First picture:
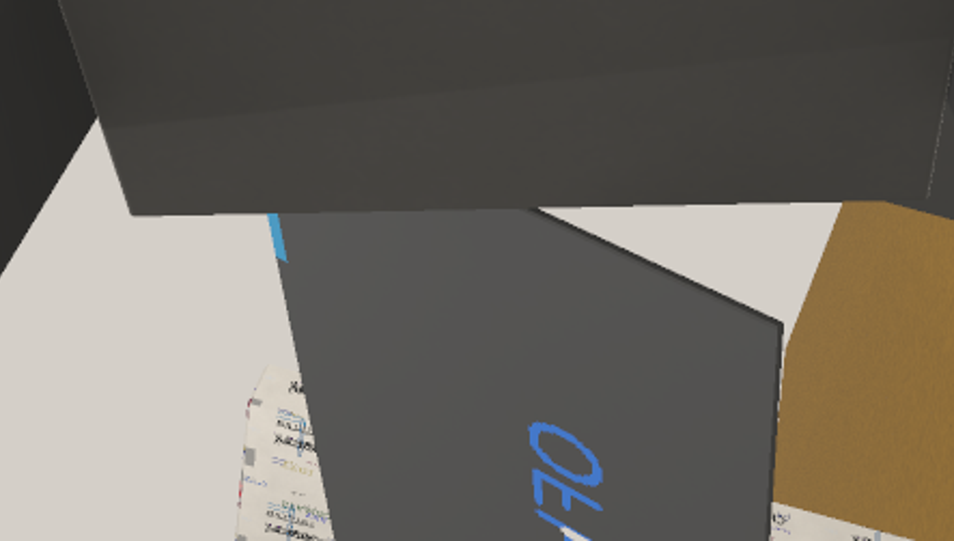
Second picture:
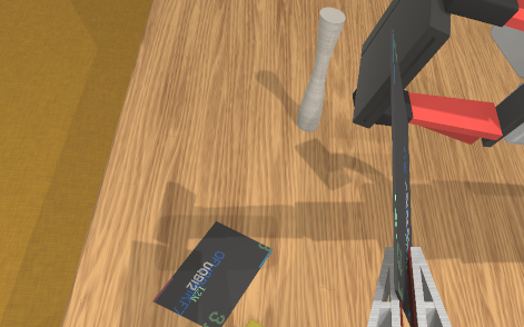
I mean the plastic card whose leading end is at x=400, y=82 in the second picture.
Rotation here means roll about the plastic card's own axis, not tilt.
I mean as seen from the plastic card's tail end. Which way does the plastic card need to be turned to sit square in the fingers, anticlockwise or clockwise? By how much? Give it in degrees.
9 degrees clockwise
